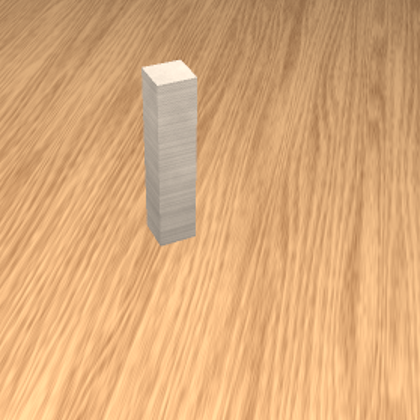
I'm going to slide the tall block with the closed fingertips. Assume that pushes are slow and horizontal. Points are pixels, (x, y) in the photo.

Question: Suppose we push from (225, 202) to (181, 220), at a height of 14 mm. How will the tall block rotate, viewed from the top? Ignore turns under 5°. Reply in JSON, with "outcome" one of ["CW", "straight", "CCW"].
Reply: {"outcome": "CW"}
